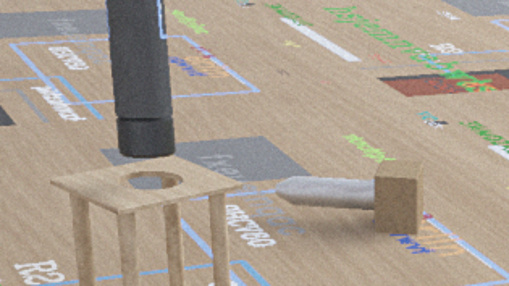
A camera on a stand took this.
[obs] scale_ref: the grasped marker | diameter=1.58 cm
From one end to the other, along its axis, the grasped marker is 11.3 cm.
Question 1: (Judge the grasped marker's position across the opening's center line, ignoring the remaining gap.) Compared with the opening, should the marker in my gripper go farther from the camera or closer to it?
It should go farther from the camera.

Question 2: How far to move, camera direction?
4.3 mm away from the camera.

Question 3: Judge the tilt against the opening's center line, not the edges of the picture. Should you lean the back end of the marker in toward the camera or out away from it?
toward
